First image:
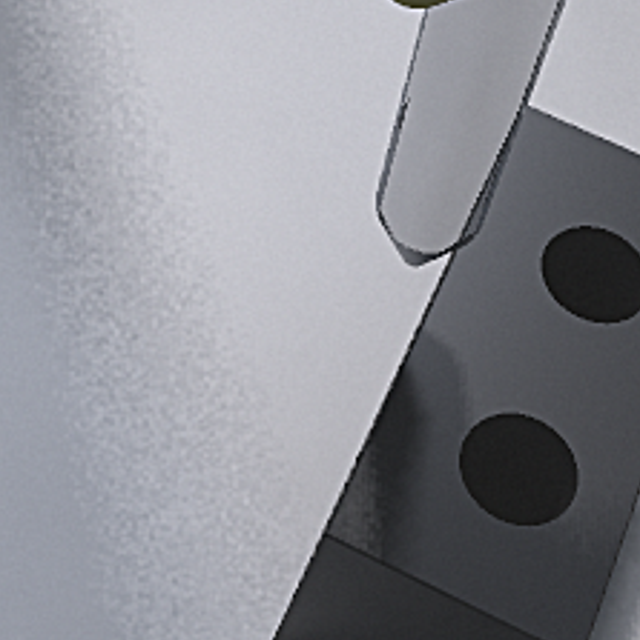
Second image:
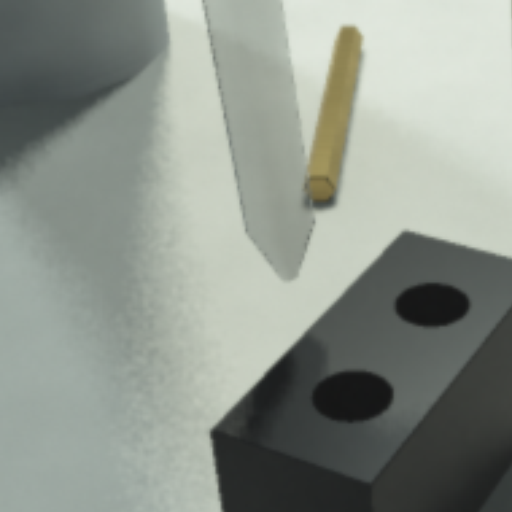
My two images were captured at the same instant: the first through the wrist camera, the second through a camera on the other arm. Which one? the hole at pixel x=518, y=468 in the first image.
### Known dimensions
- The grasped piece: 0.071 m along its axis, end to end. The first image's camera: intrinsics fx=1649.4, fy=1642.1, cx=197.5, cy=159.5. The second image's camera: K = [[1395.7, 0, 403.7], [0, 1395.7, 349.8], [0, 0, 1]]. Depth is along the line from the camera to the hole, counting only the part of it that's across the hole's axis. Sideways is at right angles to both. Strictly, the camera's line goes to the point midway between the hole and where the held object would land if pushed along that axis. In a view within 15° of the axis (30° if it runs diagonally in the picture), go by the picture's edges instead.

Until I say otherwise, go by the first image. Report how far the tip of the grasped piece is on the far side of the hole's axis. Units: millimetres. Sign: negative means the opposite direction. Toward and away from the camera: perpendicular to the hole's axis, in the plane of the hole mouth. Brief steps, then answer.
The first image: tip at (414, 255), hole at (518, 468)
The second image: tip at (288, 276), hole at (352, 395)
Let g be the gap along the axis, d the offset away from the first image's camera, and s the offset to the right in the first image
s ≈ -19.9 mm
In the first image it looks 12.0 mm out along the axis: 0.47 g + 0.87 d + 0.1 s = 12.0
In the second image it looks 19.8 mm out along the axis: 0.77 g + 0.51 d - 0.38 s = 19.8
Solving: g = 8.2 mm, d = 11.7 mm
Final answer: 11.7

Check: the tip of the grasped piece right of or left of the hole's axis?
Left

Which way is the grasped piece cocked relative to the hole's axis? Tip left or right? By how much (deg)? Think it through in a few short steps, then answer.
Tip at (414, 255)
30 mm back along its center line: (467, 89)
If it were straight, that would be at (486, 90)
The difference has a component of 17.6 px left
At about 11.14 px/mm, that's 17.6 / 11.14 = 1.6 mm
Its upper end leans asin(1.6 / 30) = 3° that way, so its tip points right
Final answer: Right, 3°
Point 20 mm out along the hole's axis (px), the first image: (576, 385)
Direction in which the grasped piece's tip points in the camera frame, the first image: [-0.05, 0.55, 0.83]
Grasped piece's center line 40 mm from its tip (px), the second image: (250, 46)
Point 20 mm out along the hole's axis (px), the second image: (345, 288)
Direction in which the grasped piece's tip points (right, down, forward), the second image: [0.09, 0.79, 0.60]
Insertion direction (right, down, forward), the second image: [0.03, 0.79, 0.61]
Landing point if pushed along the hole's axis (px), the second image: (292, 317)
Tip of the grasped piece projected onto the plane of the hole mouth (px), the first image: (398, 292)
